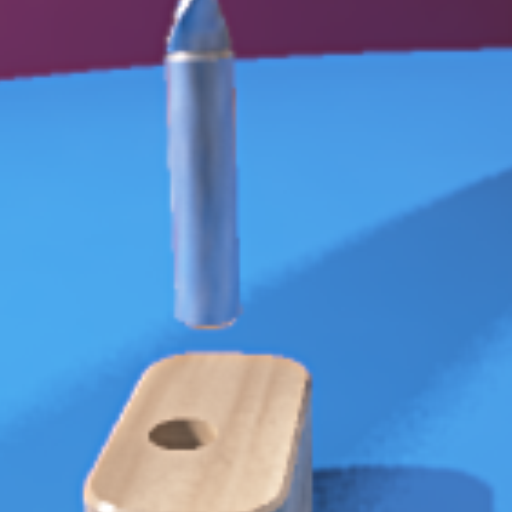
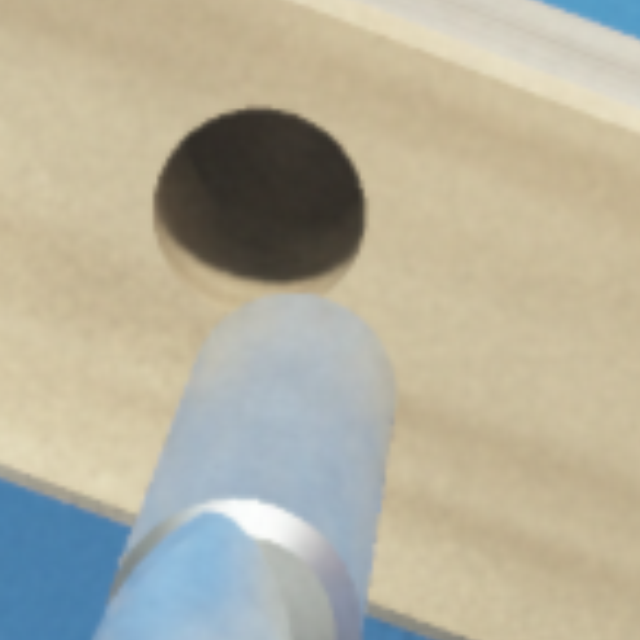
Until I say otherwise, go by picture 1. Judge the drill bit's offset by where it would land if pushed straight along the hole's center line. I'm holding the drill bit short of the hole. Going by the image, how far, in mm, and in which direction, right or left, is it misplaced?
5 mm, right
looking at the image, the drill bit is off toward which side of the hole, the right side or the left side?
the right side
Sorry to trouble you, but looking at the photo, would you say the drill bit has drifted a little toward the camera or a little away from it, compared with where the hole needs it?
away
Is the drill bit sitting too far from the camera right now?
Yes
